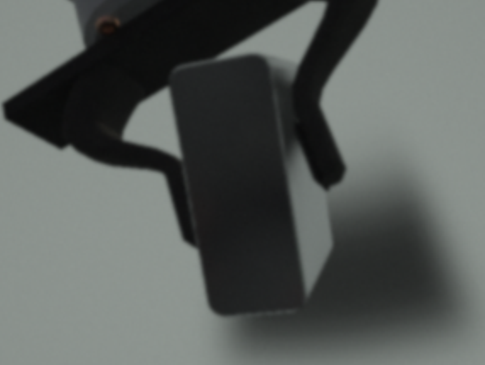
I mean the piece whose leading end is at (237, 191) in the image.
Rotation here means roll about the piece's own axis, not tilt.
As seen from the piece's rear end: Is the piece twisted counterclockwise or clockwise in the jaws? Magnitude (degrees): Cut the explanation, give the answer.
counterclockwise, 18.9°
